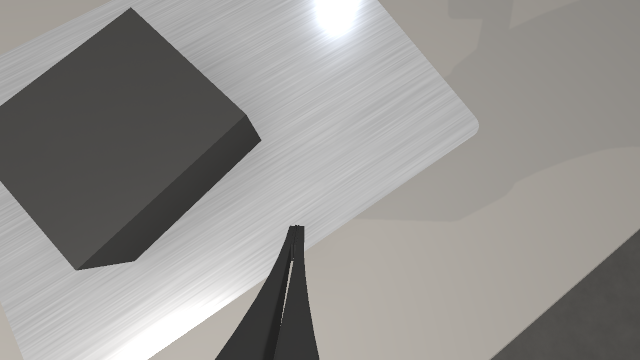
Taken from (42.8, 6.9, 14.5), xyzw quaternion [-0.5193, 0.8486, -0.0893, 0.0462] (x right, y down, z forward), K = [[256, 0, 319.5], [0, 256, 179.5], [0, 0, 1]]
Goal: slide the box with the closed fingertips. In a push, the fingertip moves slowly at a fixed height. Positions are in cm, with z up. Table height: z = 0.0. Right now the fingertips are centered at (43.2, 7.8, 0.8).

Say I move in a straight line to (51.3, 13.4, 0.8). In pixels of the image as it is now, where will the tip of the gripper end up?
(142, 147)

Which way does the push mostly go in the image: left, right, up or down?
left

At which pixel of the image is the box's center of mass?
(132, 138)

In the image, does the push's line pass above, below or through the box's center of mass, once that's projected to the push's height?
Through it

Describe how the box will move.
It slides along with almost no turn.
